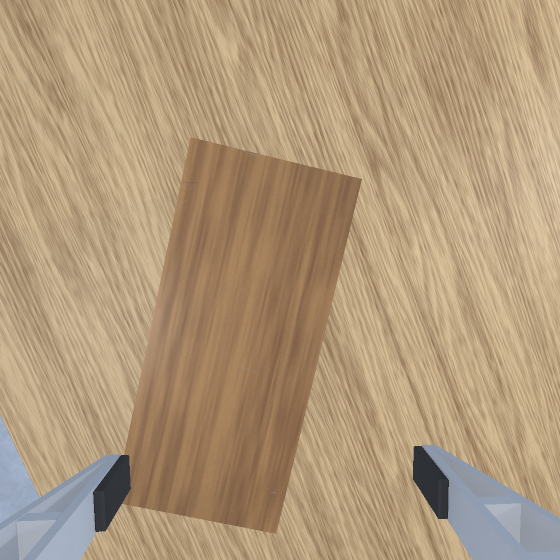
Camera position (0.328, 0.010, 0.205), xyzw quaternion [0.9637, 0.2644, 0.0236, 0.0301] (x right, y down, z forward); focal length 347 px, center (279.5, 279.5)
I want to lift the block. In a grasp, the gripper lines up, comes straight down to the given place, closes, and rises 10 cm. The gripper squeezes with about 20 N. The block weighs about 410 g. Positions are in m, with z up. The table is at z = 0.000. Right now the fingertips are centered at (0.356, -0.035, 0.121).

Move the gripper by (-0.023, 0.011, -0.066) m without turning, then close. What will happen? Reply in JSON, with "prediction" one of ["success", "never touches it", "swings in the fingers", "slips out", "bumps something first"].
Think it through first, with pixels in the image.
Open fingertips: (156, 331) and (319, 327)
Their height above the table: 0.055 m
Way in: clear.
The fingers overlap it by 0.024 m from their tips.
Width at the pads: 0.065 m
Once gripped, the pads press on it about 15° from head-on.
Weight: about 410 g
Center of mass: (243, 323), 0.001 m horizontally from the middle of where it's gripped
The pads can hold that.
Answer: {"prediction": "success"}
